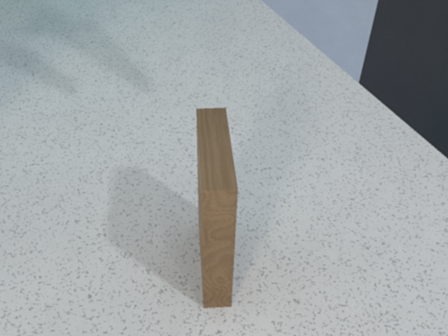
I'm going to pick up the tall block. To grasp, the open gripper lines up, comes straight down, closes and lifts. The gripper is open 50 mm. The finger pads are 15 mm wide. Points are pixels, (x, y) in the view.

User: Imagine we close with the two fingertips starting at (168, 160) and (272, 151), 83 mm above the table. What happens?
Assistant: It's held firmly, and lifts cleanly.
